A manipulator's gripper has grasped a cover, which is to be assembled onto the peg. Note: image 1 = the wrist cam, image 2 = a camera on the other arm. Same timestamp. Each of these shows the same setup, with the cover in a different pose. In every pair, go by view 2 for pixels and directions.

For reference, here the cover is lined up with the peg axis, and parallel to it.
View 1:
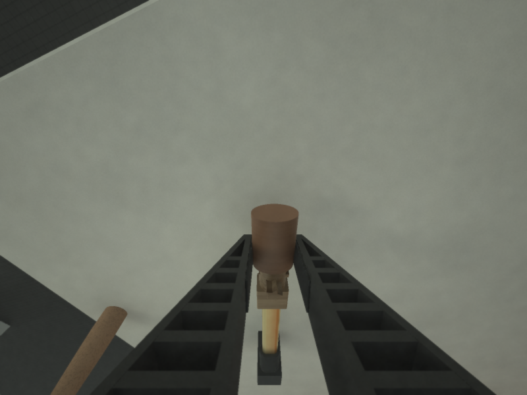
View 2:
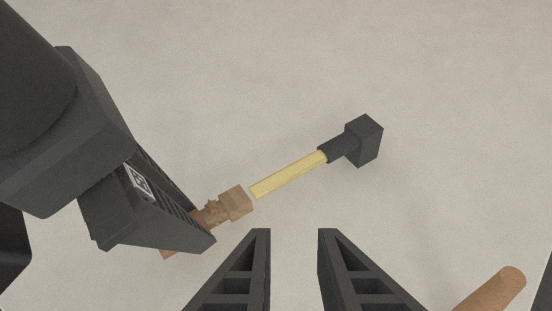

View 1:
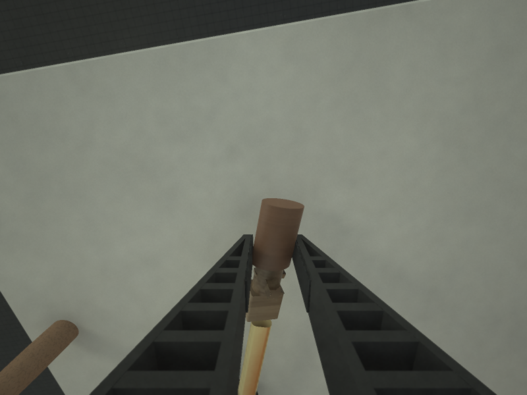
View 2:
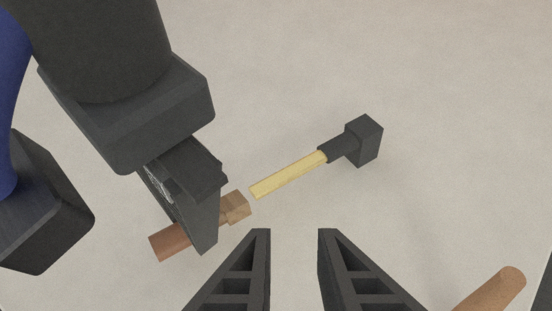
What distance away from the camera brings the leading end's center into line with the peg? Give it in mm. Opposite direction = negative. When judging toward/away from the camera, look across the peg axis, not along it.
1.2
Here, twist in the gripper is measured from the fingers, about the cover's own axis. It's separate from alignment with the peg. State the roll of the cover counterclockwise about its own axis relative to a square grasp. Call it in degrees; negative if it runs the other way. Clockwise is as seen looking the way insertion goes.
15

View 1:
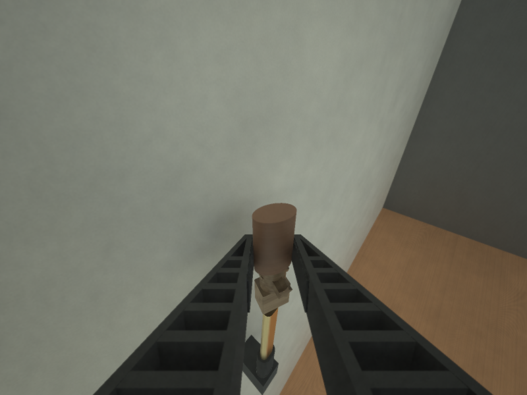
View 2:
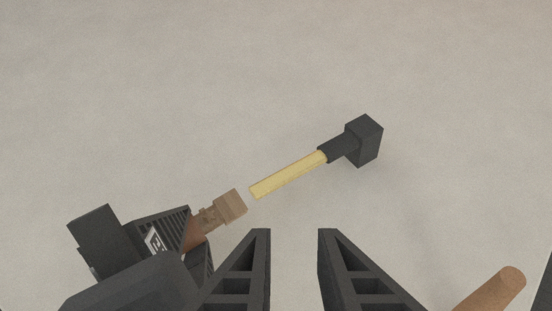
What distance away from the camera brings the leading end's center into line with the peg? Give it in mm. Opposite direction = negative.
-0.2
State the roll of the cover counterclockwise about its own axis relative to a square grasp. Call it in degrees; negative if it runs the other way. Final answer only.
26

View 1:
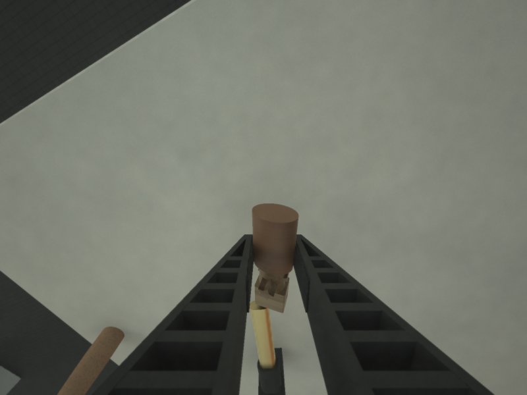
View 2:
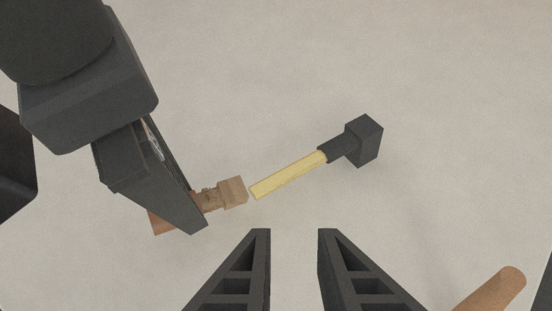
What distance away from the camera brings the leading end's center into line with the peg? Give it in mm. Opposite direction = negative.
-6.1
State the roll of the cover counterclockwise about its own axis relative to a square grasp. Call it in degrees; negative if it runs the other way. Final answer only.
-19
